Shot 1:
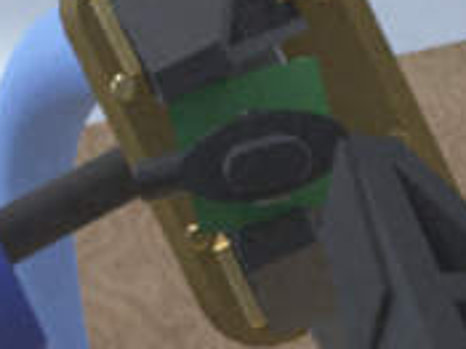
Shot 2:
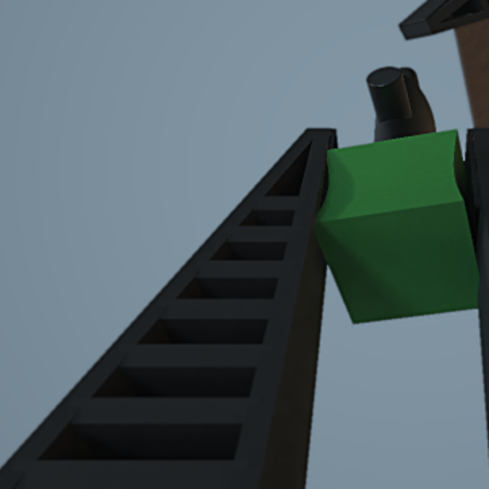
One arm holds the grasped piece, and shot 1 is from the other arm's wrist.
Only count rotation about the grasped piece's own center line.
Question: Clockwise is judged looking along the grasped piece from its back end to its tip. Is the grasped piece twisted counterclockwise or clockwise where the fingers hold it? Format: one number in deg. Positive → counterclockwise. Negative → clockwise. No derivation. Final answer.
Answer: 11.7

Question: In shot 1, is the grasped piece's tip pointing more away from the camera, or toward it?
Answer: Toward

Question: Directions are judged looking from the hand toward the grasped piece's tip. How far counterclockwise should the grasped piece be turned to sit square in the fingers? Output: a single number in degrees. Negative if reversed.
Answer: -11.7

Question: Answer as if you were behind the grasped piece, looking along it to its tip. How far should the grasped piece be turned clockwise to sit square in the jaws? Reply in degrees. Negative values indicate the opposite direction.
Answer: 11.7
